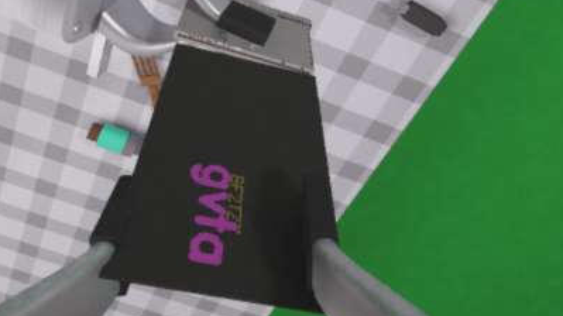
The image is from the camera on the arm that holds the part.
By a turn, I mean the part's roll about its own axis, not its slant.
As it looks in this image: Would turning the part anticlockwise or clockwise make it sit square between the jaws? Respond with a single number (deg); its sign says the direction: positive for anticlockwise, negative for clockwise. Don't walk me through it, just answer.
18

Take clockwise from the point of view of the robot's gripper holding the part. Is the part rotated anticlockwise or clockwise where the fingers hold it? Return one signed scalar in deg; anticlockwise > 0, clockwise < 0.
-18
